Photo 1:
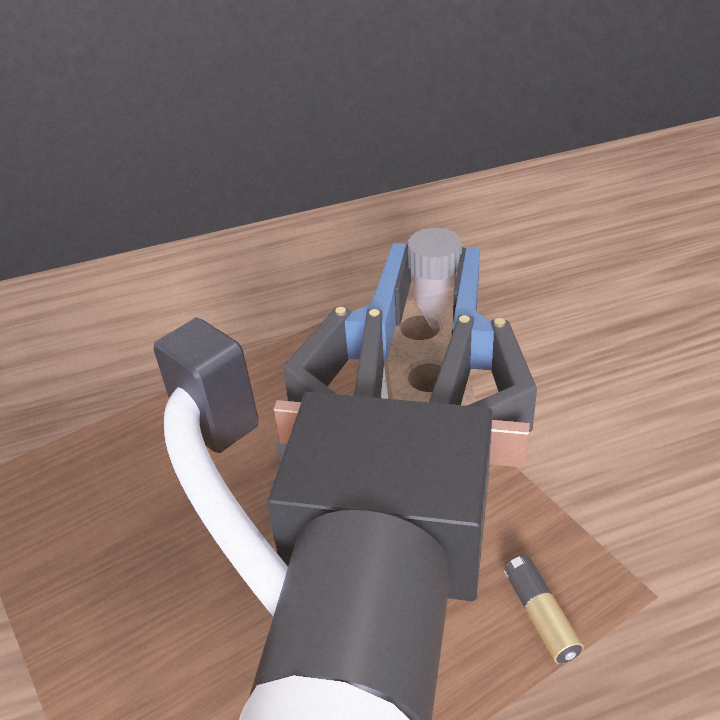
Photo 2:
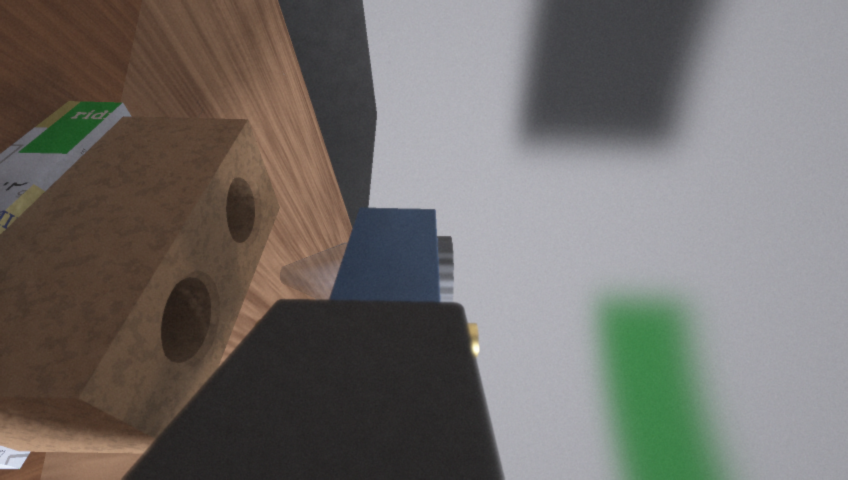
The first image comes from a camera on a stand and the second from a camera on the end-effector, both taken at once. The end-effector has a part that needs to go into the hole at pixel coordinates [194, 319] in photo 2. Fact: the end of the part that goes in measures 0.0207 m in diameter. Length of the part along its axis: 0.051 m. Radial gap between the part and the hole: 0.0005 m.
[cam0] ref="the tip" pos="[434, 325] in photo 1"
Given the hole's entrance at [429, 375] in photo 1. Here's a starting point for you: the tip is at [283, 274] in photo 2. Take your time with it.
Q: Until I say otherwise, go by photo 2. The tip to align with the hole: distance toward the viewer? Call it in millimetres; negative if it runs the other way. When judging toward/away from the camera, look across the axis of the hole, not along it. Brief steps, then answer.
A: Photo 2: tip at [283, 274], hole at [194, 319]
Photo 1: tip at [434, 325], hole at [429, 375]
Let g be the gap along the axis, d the offset away from photo 2's camera, and s the offset downward in photo 2
s ≈ -12.8 mm
In photo 2 it looks 21.5 mm out along the axis: 0.86 g + 0.5 d + 0.03 s = 21.5
In photo 1 it looks 3.1 mm across the axis (right is positive): 0.77 d + 0.64 s = 3.1
Solving: g = 16.9 mm, d = 14.7 mm
Answer: 14.7

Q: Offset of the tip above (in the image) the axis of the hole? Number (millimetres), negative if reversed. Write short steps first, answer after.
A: Tip at [283, 274], hole at [194, 319]
Gap along the axis ≈ 16.8 mm
Pushed straight in, it lands at [227, 273]
Its miss has a component of 46.0 px toward the top of the picture
Scale that way ≈ 3.59 px/mm
Offset = 46.0 / 3.59 = 12.8 mm
Answer: 12.8

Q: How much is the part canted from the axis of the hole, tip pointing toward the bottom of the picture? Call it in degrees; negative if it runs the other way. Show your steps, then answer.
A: Tip at [283, 274]
50 mm back along its center line: [446, 278]
If it were straight, that would be at [446, 278]
The difference has a component of 0.0 px toward the top of the picture
At about 3.27 px/mm, that's 0.0 / 3.27 = 0.0 mm
Its back end leans asin(0.0 / 50) = 0° that way
Answer: 0
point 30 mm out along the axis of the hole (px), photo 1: [428, 329]
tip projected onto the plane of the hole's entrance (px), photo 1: [434, 350]

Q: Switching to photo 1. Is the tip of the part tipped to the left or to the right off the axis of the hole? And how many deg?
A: 0°
